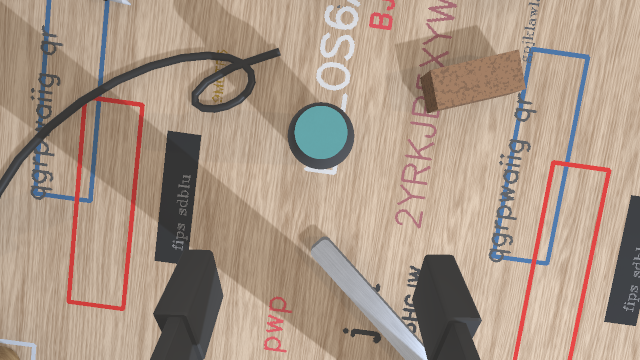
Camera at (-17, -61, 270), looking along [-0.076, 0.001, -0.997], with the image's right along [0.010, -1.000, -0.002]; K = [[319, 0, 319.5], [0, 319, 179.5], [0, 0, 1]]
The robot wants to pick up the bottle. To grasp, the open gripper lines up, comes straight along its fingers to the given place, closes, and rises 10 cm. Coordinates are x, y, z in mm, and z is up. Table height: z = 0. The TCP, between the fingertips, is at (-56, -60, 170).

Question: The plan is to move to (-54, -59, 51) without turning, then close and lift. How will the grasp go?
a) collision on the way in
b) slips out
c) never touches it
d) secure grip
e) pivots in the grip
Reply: c

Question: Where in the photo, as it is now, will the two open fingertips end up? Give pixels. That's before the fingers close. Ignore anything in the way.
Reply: (271, 207) and (364, 208)

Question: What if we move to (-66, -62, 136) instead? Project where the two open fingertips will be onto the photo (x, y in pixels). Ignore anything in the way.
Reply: (246, 268) and (395, 271)

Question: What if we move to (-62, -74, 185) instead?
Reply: (251, 316) and (484, 321)

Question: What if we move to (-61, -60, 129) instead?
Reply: (247, 251) and (389, 254)

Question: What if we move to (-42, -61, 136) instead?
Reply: (243, 211) and (394, 214)
